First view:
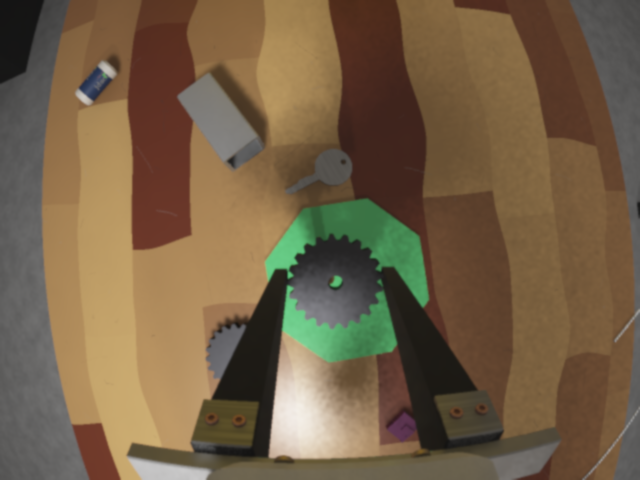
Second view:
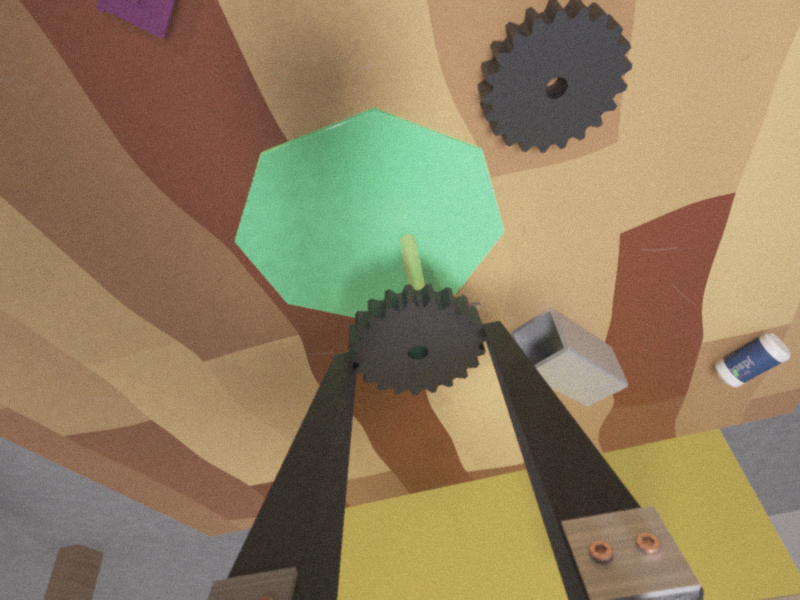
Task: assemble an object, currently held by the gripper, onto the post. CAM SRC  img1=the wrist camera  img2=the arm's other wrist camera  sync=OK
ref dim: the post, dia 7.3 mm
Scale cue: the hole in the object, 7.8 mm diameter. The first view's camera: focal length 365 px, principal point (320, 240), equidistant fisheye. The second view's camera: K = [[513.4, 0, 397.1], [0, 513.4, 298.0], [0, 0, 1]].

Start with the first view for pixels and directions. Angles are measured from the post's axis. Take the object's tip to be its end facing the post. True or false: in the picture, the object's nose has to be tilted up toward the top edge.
False
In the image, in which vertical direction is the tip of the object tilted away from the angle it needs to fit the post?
Up
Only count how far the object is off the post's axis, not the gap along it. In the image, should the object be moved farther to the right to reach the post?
No
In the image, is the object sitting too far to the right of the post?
Yes
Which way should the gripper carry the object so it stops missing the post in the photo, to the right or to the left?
It should carry it to the left.
